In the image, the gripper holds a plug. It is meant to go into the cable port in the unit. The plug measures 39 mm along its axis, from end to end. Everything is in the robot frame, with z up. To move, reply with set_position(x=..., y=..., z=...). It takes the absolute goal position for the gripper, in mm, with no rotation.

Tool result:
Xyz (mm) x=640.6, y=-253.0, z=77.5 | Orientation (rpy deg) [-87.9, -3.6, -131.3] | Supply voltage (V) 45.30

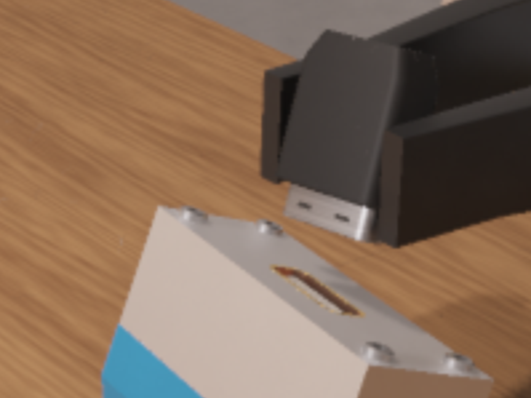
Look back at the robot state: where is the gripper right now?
x=640.6, y=-253.0, z=77.5
